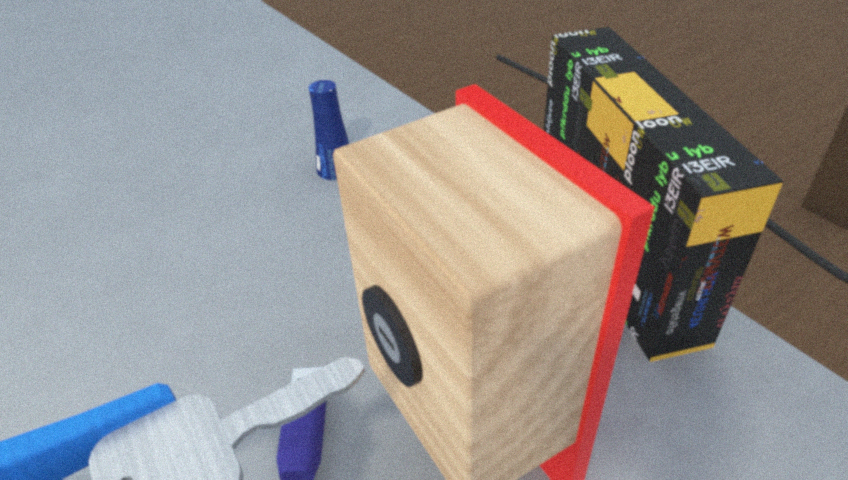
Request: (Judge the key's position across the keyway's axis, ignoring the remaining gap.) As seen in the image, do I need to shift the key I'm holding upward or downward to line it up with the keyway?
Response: upward

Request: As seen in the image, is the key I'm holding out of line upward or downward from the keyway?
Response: downward

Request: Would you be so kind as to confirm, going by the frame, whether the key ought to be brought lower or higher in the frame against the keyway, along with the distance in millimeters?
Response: Higher, 3.4 mm

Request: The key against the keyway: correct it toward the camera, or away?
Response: away
